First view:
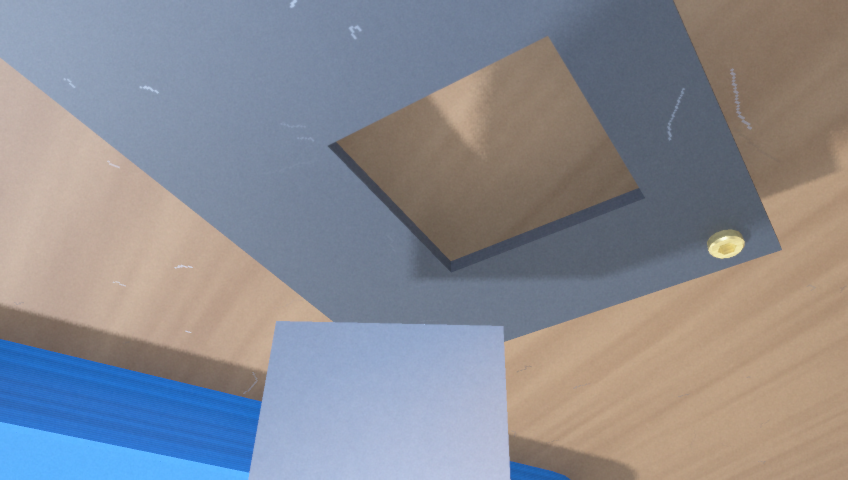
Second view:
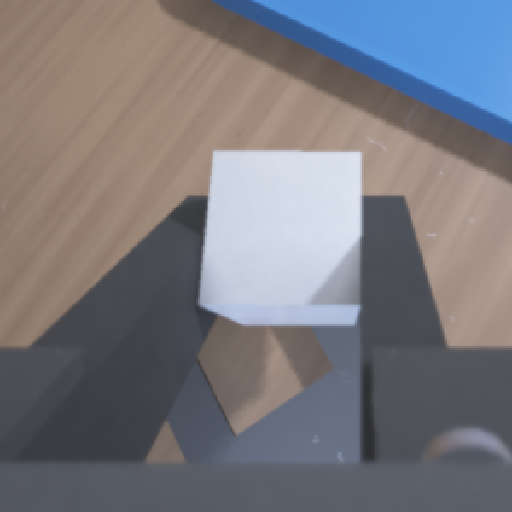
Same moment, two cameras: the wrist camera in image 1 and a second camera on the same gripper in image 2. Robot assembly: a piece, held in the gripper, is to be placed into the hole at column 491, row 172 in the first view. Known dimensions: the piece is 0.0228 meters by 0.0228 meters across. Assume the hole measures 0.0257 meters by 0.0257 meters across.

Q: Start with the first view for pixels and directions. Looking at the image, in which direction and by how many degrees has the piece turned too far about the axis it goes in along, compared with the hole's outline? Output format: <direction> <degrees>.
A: clockwise 32
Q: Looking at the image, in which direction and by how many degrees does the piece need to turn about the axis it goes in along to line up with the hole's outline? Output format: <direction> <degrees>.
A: counterclockwise 32
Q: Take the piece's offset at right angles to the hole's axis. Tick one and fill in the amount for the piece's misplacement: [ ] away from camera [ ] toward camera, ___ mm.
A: Away from camera, 15.7 mm
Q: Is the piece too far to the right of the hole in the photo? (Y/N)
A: N
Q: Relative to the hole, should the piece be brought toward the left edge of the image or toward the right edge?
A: It should be brought toward the right edge.
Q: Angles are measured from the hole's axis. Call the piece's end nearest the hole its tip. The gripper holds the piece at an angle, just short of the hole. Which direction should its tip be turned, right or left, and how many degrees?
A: Left, 2 degrees
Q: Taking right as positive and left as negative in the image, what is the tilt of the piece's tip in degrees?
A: 2°
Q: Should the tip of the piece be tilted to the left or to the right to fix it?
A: The tip should be tilted to the left.
